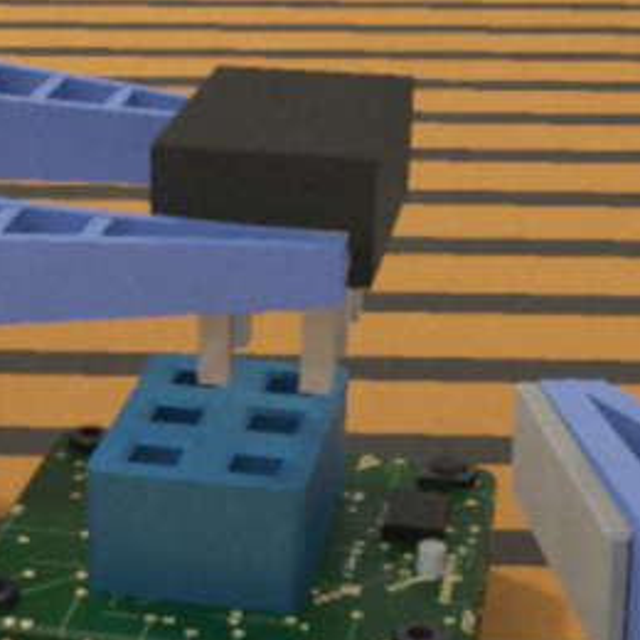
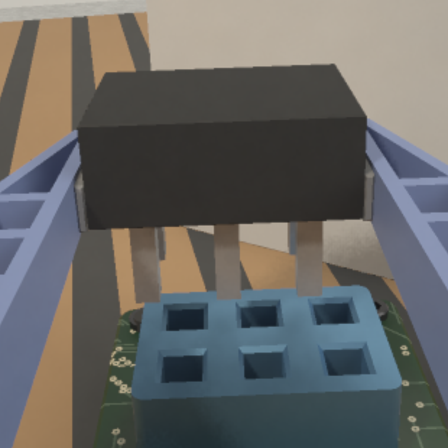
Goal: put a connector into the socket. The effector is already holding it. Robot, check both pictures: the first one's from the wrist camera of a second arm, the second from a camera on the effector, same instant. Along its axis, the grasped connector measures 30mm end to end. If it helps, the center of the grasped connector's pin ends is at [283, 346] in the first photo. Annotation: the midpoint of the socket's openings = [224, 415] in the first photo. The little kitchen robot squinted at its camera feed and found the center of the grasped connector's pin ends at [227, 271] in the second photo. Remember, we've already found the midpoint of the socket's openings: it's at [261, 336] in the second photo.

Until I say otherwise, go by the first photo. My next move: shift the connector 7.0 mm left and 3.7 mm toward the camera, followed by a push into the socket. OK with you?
Yes. It's already straight, so go ahead.
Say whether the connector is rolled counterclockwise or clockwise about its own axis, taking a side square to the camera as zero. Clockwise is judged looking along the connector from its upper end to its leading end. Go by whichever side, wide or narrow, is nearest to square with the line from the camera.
clockwise
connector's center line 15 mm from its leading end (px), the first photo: [286, 229]
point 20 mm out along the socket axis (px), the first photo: [227, 261]
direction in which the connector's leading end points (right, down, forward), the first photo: [0.00, 0.91, 0.41]
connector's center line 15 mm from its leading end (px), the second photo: [224, 185]
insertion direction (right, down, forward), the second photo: [0.03, 0.93, 0.36]
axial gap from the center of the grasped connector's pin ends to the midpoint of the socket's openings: 7.9 mm
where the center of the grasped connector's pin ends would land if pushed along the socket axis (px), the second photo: [229, 313]
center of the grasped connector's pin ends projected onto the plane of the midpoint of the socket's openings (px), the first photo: [281, 405]
